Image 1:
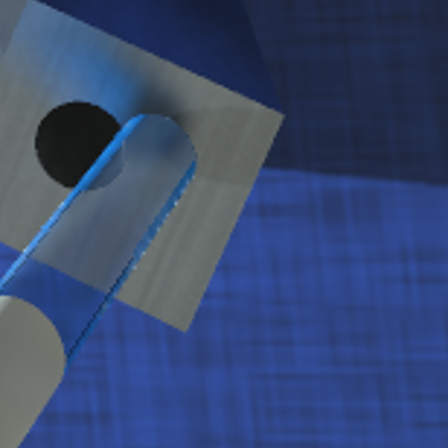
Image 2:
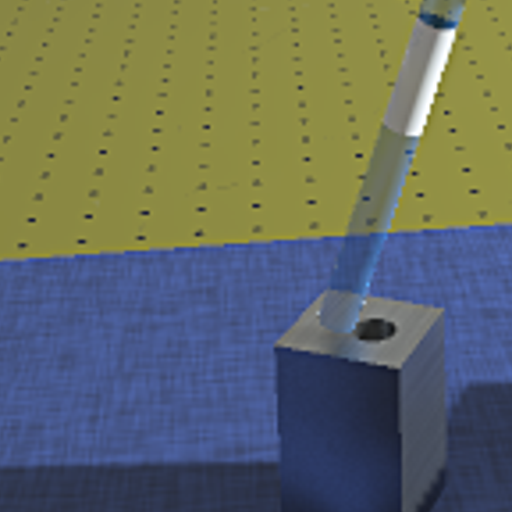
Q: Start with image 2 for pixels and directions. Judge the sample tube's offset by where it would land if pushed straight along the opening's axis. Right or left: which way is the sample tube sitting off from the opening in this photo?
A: left

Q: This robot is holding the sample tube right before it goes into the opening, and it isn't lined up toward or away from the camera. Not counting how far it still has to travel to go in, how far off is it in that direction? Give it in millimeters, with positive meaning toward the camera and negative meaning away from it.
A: +1 mm

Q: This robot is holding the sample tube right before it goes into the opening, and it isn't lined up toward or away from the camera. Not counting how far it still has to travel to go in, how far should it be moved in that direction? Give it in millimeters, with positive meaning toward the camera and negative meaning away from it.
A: -1 mm

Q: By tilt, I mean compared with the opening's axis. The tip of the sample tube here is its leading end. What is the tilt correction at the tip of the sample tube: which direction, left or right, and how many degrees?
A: Right, 18°

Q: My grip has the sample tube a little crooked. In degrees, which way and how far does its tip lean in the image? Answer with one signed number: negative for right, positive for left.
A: 18°

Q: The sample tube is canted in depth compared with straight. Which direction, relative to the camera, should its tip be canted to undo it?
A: Toward the camera

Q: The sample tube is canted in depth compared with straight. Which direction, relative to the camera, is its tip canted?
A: Away from the camera

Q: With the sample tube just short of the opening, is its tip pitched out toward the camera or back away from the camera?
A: Back away from the camera
